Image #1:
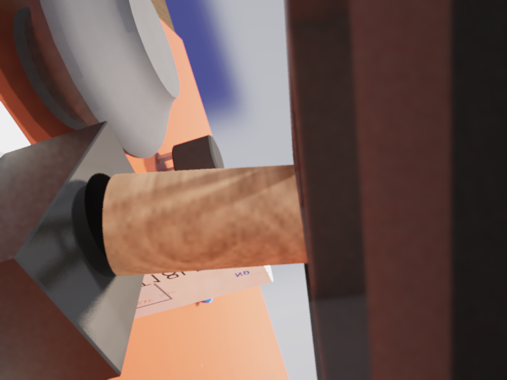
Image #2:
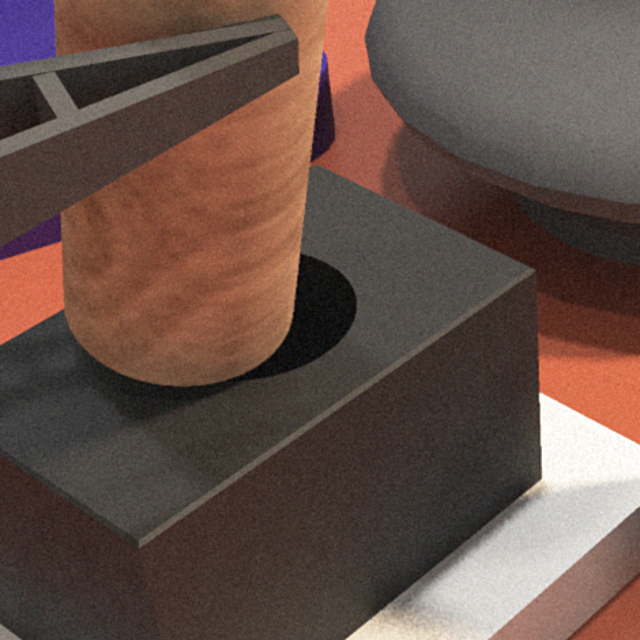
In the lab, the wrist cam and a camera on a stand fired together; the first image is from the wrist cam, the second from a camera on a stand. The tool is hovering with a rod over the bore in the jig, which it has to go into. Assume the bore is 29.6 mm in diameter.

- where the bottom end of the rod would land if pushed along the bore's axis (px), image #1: (102, 229)
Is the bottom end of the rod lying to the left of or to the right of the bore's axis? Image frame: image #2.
left
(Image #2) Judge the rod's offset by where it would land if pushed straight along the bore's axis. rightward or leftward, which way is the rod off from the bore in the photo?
leftward
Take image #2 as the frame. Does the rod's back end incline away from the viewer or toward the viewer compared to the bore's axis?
toward
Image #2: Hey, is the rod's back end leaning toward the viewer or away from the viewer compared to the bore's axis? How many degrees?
toward, 12.5°
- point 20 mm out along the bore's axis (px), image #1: (173, 200)
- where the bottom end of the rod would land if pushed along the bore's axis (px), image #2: (187, 335)
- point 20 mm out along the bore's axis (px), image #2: (226, 187)
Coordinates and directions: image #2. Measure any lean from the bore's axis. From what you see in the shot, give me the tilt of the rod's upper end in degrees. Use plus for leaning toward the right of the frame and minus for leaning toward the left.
8.9°
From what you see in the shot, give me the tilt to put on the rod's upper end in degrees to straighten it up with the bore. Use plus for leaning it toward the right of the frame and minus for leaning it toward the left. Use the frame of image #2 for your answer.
-8.9°
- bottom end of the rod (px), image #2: (180, 301)
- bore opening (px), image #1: (113, 218)
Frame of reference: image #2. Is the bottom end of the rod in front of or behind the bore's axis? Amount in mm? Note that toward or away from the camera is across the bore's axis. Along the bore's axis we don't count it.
in front, 3.0 mm
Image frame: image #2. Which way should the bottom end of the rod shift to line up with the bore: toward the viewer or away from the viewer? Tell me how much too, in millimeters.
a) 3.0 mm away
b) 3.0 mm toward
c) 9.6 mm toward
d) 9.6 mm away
a
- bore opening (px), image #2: (247, 312)
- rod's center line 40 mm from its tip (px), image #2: (190, 65)
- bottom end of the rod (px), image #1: (120, 224)
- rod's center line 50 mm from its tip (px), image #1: (293, 213)
